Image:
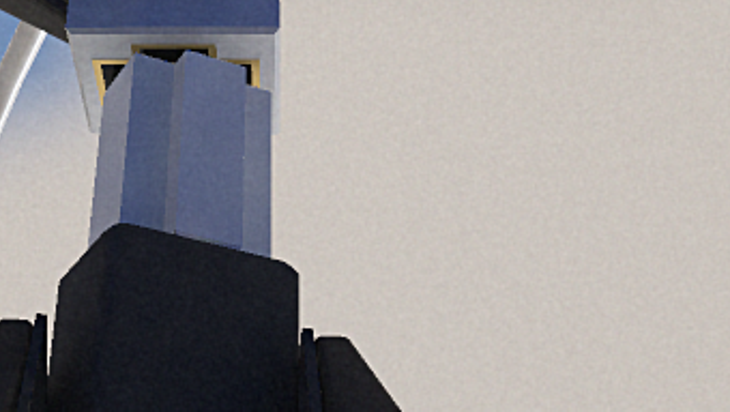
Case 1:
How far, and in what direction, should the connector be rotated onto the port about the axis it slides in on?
27 degrees counterclockwise
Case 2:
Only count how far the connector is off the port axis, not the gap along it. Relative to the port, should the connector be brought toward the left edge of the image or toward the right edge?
It should be brought toward the left edge.
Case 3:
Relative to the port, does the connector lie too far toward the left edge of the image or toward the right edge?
It lies too far toward the right edge.
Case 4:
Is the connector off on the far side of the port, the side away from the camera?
No
